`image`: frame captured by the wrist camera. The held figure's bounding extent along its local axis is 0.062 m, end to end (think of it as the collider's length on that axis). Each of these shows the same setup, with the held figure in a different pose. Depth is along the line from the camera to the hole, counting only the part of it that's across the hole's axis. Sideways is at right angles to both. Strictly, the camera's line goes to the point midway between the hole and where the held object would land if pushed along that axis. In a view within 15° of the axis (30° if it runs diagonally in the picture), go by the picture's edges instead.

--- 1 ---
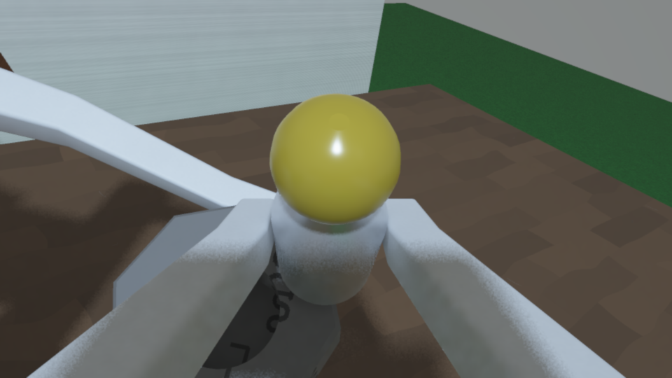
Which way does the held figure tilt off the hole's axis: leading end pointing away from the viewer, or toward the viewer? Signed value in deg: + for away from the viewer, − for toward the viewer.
1
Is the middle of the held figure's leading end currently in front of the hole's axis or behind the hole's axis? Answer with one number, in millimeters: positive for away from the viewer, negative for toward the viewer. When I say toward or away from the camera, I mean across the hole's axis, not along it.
4
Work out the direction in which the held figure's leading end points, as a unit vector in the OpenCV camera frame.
[-0.05, 0.46, 0.89]
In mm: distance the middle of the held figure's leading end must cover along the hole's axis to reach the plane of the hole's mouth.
2 mm

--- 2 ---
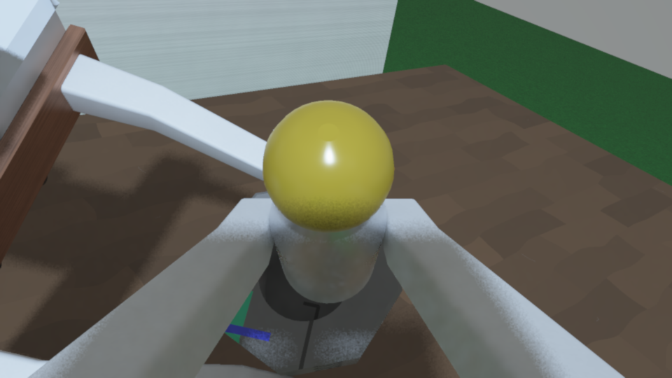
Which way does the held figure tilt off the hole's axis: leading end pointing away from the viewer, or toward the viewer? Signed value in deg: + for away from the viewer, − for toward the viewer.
0
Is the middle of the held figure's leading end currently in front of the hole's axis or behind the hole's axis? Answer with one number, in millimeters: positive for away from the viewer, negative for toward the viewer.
-1
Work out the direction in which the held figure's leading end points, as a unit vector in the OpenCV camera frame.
[-0.02, 0.43, 0.90]
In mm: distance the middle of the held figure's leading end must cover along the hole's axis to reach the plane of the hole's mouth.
19 mm

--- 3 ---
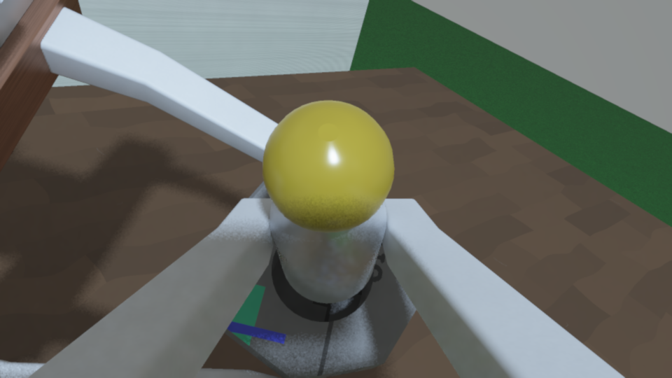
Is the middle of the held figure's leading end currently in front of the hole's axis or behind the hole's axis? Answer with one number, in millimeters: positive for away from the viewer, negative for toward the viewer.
2
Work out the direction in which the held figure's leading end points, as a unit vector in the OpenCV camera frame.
[-0.02, 0.43, 0.90]
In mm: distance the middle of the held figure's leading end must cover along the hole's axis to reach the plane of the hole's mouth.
4 mm
